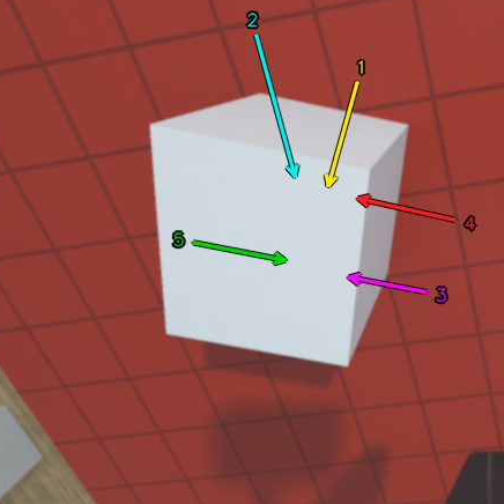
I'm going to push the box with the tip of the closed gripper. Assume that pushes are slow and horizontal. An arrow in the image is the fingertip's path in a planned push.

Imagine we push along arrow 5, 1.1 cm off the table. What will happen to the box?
It slides, and turns counterclockwise by about 30° (seen from above).
